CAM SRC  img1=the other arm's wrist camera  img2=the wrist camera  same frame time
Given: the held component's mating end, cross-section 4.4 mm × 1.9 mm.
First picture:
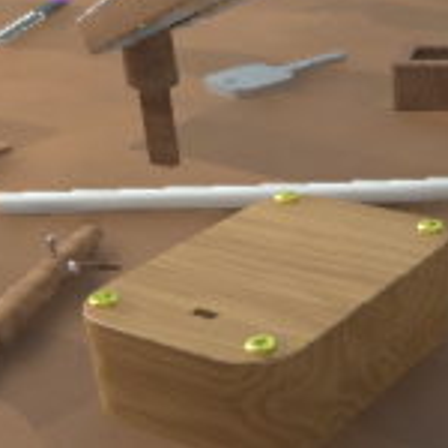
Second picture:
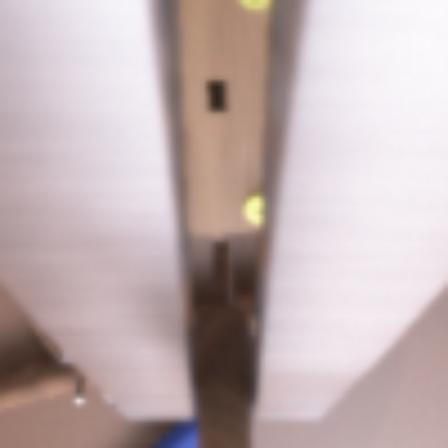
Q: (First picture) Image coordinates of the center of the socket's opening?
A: (204, 313)
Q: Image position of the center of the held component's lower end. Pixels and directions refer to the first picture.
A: (165, 164)
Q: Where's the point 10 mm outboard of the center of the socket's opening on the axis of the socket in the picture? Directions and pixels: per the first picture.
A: (196, 257)
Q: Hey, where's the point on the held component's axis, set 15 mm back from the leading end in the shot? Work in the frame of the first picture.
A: (150, 64)
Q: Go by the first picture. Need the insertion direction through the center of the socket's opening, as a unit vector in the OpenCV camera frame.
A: [0.04, 0.85, 0.52]
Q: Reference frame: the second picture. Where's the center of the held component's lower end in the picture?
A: (222, 254)
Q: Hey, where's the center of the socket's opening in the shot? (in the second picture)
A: (217, 96)
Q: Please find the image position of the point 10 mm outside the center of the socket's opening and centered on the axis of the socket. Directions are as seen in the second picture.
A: (216, 148)
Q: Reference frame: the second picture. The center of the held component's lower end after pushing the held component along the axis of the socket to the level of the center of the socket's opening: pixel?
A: (222, 117)
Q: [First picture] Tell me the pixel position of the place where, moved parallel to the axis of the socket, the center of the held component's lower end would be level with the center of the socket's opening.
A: (187, 310)
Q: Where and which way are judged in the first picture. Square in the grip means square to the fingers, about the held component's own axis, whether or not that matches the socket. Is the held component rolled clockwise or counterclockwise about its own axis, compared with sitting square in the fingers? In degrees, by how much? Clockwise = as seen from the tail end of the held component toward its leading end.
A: Unclear from this view: somewhere between 21 deg clockwise and 12 deg counterclockwise. A closer look or another angle would help.
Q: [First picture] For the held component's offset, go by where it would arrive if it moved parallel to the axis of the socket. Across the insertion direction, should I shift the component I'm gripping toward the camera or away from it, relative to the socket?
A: I should shift it toward the camera.
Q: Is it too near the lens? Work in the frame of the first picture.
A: No
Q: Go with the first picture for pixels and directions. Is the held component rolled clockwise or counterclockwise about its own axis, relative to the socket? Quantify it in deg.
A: Unclear from this view: probably between 10 deg clockwise and 23 deg counterclockwise. A closer look or another angle would help.
